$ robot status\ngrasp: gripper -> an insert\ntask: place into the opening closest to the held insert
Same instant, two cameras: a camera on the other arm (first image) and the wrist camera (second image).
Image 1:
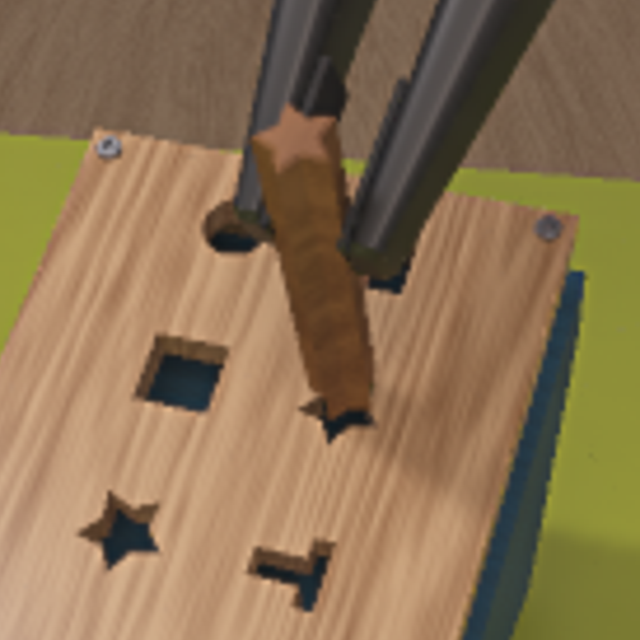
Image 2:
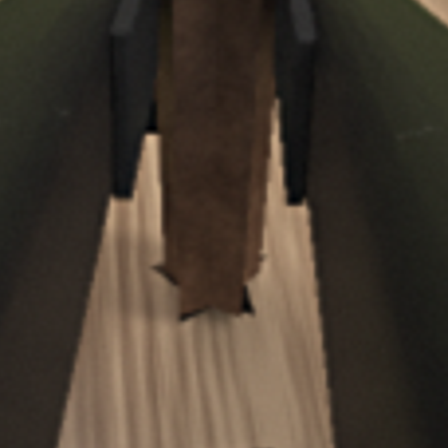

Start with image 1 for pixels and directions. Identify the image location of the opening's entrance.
(341, 406)

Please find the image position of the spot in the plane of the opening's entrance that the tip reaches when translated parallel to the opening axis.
(345, 396)

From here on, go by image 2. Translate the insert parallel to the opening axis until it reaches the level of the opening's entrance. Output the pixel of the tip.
(211, 291)

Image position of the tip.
(211, 285)

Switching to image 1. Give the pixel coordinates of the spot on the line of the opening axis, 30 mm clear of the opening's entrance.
(329, 321)

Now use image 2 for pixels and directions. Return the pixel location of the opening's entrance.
(211, 277)

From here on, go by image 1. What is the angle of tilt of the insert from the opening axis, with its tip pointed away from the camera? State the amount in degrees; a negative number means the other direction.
+1

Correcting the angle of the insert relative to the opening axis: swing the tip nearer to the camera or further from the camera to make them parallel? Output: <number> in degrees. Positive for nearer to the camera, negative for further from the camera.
+1

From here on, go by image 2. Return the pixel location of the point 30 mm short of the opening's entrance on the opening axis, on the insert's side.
(209, 138)

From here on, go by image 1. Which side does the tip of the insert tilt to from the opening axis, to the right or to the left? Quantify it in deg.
2° right

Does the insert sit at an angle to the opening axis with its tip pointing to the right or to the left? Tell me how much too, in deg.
2° right

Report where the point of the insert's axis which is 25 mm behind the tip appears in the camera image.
(331, 323)

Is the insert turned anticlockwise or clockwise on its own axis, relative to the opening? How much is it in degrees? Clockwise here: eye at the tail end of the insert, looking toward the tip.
8° clockwise

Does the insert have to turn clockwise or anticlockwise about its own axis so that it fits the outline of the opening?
Anticlockwise

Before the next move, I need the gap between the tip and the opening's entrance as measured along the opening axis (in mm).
2

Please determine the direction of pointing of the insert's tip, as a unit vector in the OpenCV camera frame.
[0.14, 0.35, 0.93]

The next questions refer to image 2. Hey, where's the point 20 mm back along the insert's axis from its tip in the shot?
(213, 195)

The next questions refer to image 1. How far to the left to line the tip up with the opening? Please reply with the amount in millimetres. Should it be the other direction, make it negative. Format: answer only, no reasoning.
+1

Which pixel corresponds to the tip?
(345, 392)

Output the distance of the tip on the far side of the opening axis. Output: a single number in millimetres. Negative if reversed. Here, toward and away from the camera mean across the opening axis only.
+2

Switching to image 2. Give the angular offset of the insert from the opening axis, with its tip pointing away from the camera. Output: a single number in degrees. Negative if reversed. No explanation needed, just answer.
-1

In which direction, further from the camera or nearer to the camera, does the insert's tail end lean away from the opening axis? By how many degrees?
1° further
